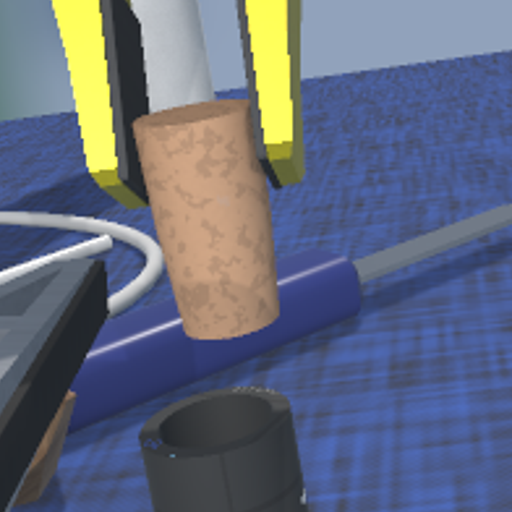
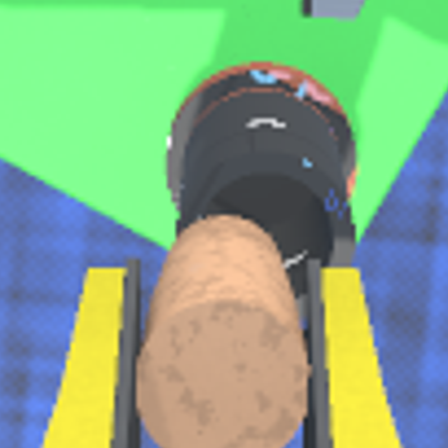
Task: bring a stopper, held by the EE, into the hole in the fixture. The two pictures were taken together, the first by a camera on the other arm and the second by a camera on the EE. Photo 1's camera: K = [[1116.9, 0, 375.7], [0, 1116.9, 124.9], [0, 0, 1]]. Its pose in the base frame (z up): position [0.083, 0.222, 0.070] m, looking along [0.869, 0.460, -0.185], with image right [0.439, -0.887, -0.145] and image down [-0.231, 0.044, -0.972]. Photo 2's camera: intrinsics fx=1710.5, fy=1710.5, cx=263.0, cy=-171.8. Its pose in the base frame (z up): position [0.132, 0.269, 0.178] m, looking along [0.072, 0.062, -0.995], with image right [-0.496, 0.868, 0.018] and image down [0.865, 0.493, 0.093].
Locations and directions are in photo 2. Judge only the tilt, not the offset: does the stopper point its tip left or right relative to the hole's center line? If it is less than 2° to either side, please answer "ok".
ok
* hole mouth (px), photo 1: (215, 420)
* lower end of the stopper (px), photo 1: (232, 320)
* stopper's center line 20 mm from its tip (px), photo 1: (200, 147)
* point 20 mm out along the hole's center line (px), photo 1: (184, 254)
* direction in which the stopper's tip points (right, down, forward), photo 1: [0.15, 0.97, 0.18]
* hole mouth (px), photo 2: (265, 239)
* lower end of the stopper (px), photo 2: (223, 274)
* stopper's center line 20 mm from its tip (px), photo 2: (222, 364)
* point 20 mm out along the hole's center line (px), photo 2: (270, 317)
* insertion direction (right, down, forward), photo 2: [-0.02, -0.09, 1.00]
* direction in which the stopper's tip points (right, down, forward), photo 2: [-0.02, -0.09, 1.00]
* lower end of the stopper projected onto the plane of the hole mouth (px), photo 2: (224, 231)
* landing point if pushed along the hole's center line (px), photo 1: (249, 417)
